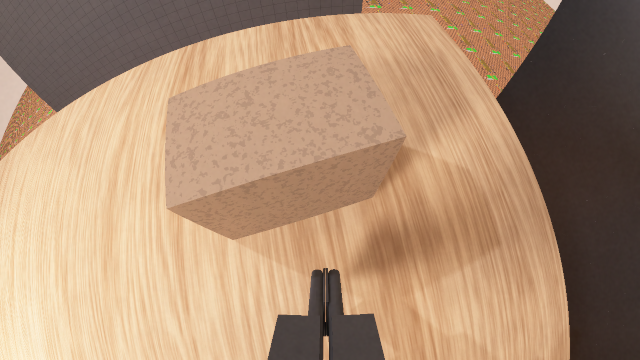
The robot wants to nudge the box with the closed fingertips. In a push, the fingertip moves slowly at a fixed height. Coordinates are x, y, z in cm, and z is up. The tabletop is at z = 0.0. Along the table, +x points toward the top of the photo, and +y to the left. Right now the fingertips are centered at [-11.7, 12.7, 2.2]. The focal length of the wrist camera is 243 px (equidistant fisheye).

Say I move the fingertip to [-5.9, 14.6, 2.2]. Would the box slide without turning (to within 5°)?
Yes

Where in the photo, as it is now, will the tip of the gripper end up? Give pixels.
[293, 183]

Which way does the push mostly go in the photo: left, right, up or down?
up

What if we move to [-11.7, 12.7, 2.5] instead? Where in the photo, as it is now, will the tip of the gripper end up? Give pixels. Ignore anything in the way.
[325, 285]

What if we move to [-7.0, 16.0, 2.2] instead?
[267, 199]

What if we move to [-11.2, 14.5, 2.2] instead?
[291, 275]

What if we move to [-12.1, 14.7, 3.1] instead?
[285, 293]
